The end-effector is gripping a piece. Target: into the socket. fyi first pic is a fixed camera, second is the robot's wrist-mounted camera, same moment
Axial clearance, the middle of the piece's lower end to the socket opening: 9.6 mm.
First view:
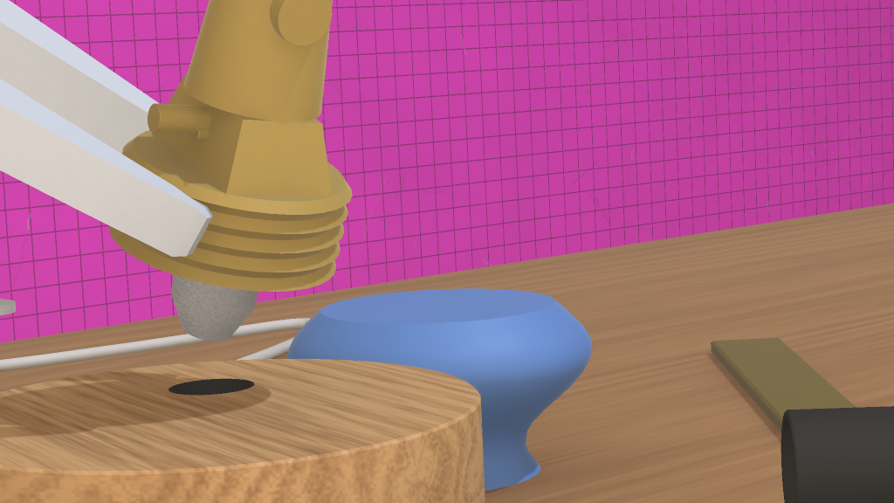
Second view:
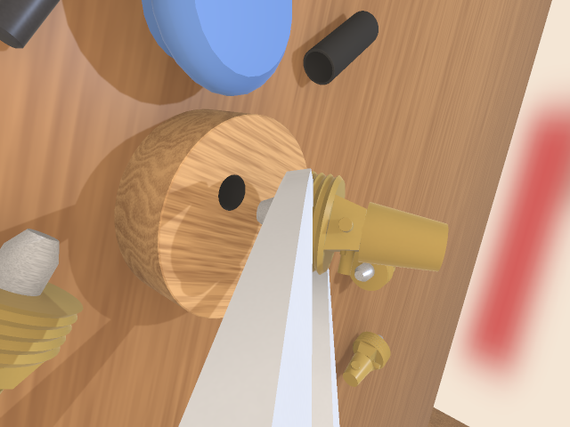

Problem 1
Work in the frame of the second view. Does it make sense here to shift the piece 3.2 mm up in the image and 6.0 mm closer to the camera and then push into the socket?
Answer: Not yet. Tilt the piece's tail end 6° down in the image and 19° closer to the camera, pivoting on its tip. Then make that move, and slide it straight in.
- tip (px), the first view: (206, 330)
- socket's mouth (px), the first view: (211, 386)
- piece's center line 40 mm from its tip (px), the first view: (258, 68)
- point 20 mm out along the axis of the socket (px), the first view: (203, 254)
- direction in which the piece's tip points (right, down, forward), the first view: [-0.22, 0.92, 0.32]
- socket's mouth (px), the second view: (232, 192)
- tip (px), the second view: (260, 211)
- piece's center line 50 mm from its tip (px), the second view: (411, 241)
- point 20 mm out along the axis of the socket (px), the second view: (276, 205)
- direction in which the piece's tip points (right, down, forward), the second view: [-0.94, -0.19, 0.28]
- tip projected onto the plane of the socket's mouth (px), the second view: (240, 204)
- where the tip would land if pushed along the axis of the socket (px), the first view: (210, 395)

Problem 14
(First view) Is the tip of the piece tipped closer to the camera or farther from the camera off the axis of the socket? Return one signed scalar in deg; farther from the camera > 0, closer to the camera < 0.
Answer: 14
